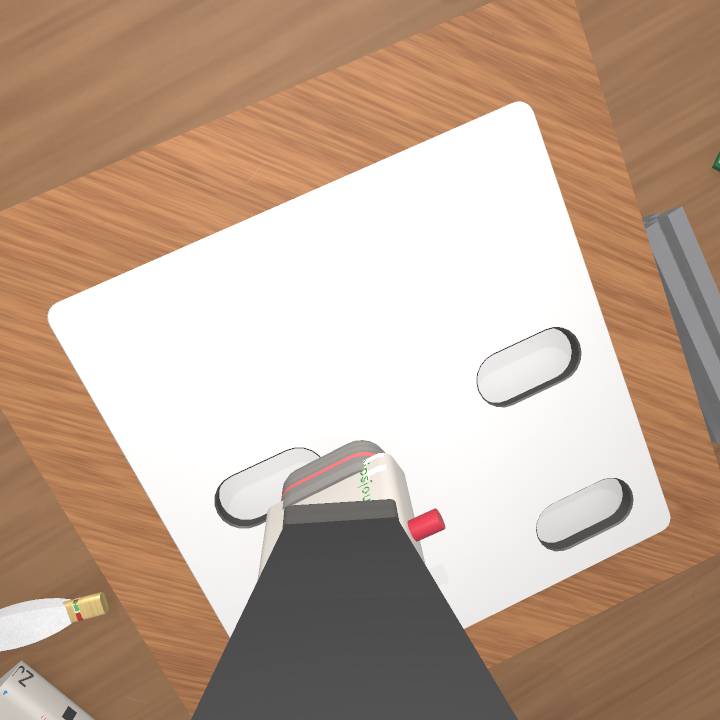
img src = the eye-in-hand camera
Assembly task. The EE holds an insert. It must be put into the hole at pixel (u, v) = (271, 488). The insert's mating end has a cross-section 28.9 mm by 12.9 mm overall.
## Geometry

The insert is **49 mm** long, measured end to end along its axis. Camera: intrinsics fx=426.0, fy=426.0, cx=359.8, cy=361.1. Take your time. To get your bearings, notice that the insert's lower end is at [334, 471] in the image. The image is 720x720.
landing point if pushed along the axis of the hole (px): [332, 459]

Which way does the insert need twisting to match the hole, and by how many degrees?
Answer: Clockwise, 8°

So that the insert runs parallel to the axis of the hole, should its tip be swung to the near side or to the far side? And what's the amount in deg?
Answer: far side, 22°
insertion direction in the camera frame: [-0.11, -0.13, 0.99]

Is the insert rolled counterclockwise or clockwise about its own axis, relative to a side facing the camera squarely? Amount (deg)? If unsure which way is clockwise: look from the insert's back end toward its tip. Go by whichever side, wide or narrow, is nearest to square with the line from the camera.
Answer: counterclockwise, 31°

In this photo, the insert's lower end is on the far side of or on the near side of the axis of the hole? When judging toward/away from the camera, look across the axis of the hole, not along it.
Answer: near side

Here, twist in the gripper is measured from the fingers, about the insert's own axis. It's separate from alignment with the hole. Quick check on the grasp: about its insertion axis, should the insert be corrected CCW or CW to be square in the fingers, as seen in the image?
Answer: CW

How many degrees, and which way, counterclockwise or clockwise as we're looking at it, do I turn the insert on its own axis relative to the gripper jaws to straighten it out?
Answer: 30 degrees clockwise
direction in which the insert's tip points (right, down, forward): [-0.08, -0.49, 0.87]
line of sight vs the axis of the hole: 25°
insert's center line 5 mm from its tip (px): [334, 486]
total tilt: 22°
